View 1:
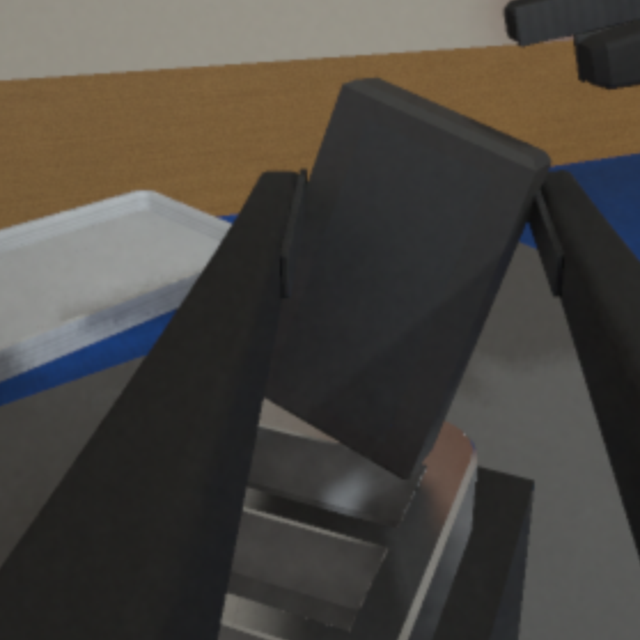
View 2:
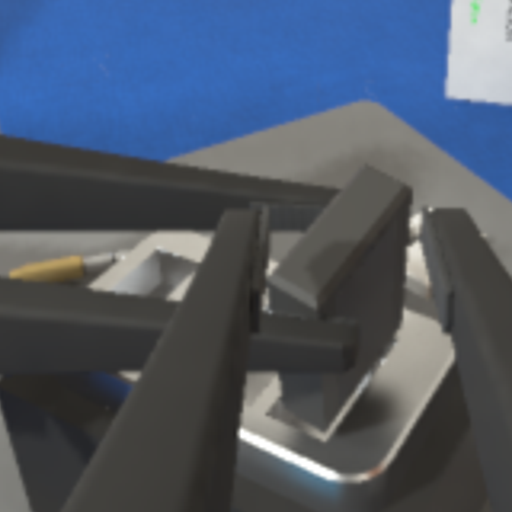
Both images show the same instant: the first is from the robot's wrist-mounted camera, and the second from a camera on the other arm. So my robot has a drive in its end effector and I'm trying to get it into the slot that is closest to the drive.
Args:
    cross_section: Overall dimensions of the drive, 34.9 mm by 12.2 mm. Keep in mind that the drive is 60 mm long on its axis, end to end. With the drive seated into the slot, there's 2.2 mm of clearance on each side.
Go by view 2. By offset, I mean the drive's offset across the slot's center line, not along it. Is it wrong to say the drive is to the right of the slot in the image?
No
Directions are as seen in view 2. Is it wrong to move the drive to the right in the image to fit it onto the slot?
Yes
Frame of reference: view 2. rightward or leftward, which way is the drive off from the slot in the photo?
rightward
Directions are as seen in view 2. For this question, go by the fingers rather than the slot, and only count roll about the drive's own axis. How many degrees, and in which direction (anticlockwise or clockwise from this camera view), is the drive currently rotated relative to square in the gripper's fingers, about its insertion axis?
23°, clockwise
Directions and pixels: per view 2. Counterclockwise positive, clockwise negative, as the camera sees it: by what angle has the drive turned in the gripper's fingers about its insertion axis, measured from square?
-23°
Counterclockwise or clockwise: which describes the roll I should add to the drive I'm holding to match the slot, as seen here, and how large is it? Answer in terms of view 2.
Counterclockwise, 5°.
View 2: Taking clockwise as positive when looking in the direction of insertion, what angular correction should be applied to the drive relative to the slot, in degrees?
-5°
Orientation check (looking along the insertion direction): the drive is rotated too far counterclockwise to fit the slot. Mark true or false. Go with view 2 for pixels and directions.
False
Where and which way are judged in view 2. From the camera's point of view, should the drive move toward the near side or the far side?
Toward the far side.
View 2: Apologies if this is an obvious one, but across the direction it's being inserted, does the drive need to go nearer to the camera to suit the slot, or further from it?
further
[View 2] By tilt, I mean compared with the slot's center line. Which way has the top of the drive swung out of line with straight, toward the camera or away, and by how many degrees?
Toward the camera, 17°
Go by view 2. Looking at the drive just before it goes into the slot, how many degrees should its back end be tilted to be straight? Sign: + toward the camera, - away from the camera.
-17°
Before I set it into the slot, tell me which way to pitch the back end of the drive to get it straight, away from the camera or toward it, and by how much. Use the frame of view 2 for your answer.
Away from the camera by 17°
